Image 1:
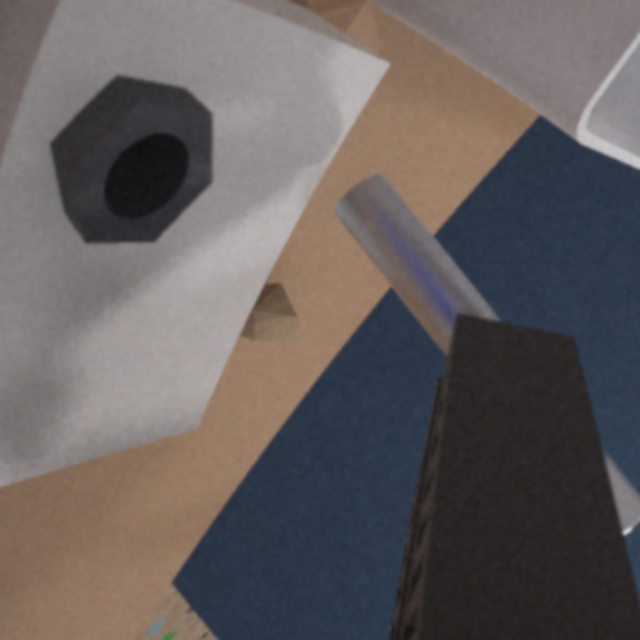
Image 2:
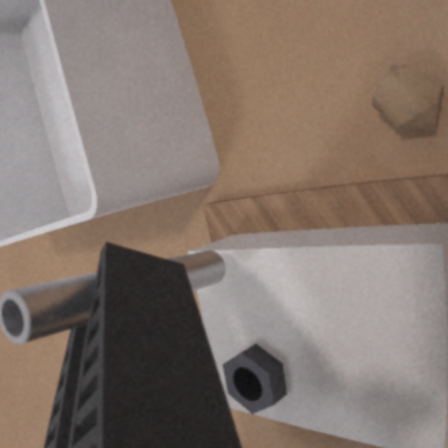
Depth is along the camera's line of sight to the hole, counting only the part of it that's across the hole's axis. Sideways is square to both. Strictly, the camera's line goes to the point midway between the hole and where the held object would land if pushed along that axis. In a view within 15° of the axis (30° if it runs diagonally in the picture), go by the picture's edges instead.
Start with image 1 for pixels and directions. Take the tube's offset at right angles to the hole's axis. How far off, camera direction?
34.8 mm too far from the camera.
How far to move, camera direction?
34.8 mm toward the camera.
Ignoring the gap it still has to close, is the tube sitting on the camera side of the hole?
No
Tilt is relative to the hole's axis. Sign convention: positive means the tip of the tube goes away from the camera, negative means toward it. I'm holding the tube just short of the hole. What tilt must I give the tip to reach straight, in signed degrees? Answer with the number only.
14
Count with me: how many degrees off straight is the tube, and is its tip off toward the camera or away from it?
14 degrees, toward the camera.
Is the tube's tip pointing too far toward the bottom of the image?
No
